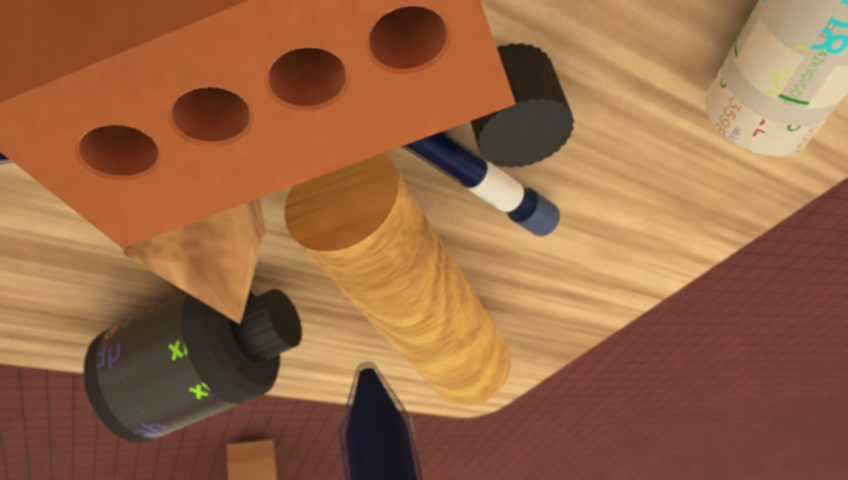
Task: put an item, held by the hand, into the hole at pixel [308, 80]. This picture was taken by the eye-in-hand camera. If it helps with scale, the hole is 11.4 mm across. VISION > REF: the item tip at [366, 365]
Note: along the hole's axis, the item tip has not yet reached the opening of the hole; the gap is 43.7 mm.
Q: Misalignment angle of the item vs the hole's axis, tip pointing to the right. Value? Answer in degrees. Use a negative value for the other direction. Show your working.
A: Tip at [366, 365]
10 mm back along its center line: [378, 444]
If it were straight, that would be at [378, 443]
The difference has a component of 0.1 px to the right
At about 8.77 px/mm, that's 0.1 / 8.77 = 0.0 mm
Its back end leans asin(0.0 / 10) = 0° that way
So: 0

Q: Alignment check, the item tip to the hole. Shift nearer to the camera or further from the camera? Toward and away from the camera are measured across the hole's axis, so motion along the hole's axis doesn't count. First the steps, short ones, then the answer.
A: Tip at [366, 365], hole at [308, 80]
Gap along the axis ≈ 43.7 mm
Pushed straight in, it lands at [326, 110]
Its miss has a component of 31.7 px further from the camera
Scale that way ≈ 4.91 px/mm
Offset = 31.7 / 4.91 = 6.5 mm
So: Nearer

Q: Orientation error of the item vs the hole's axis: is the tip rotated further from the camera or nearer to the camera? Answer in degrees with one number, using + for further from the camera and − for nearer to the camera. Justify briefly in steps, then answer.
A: Tip at [366, 365]
10 mm back along its center line: [378, 444]
If it were straight, that would be at [378, 443]
The difference has a component of 1.1 px further from the camera
At about 3.21 px/mm, that's 1.1 / 3.21 = 0.3 mm
Its back end leans asin(0.3 / 10) = 2° that way, so its tip points nearer to the camera
So: -2

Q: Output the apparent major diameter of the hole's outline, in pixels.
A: 78 px

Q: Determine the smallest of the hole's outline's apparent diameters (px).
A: 58 px

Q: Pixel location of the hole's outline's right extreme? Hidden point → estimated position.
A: [346, 75]

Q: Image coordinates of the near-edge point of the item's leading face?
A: [365, 361]

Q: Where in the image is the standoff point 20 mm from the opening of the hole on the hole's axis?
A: [322, 185]

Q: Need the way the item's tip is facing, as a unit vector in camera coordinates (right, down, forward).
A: [-0.18, -0.82, 0.54]

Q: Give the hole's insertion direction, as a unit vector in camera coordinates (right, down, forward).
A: [-0.18, -0.80, 0.57]

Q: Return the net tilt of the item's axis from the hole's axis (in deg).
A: 2°
